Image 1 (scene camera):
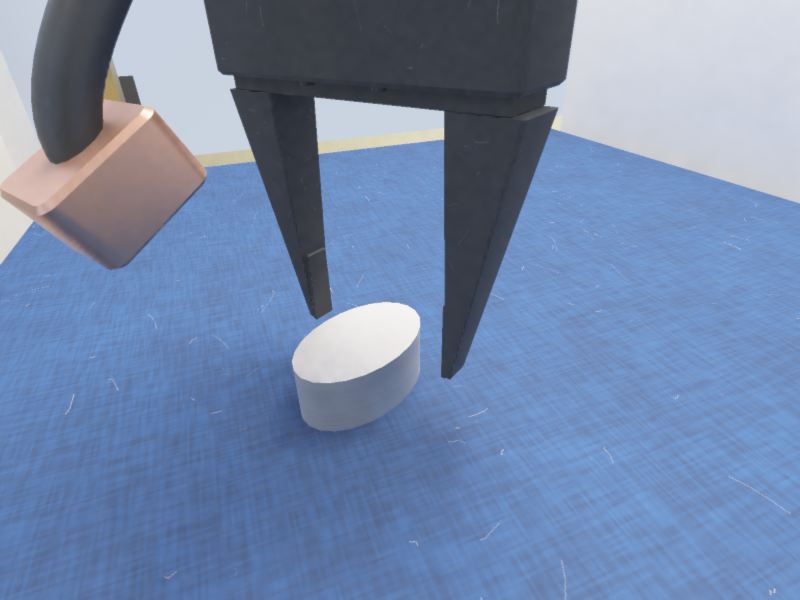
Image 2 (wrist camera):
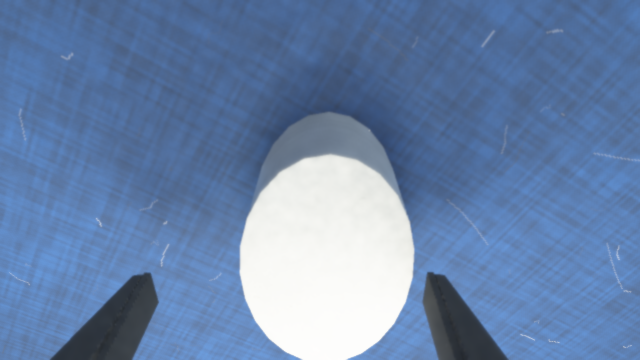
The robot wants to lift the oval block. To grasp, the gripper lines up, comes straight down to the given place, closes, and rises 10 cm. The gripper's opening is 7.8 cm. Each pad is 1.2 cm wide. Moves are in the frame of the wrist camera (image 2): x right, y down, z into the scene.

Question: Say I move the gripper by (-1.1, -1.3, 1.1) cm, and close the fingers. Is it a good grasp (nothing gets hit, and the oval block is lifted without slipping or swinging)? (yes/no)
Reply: no
